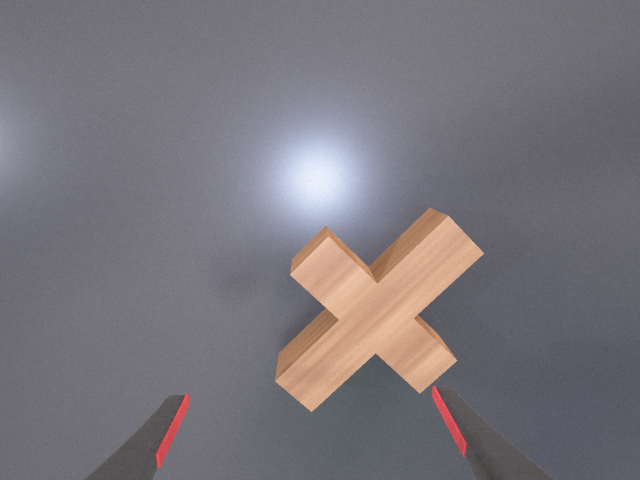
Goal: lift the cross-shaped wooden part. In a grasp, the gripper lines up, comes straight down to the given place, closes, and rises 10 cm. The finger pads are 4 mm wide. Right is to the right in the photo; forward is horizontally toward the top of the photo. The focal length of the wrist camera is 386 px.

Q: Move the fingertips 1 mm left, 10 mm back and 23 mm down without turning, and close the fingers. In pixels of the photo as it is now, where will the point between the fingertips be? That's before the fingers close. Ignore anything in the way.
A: (309, 382)

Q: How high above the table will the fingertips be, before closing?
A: 26 mm

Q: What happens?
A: The fingers miss it, and close on air.

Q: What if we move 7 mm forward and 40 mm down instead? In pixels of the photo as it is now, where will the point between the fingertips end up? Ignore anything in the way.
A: (310, 326)

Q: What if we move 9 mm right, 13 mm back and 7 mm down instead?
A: (336, 413)

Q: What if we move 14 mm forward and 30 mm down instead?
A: (310, 323)

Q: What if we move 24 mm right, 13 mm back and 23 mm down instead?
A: (367, 387)

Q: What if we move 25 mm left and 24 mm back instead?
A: (243, 455)

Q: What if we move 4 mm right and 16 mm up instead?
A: (325, 426)

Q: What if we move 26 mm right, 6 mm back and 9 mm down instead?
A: (378, 393)

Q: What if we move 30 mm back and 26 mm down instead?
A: (311, 420)
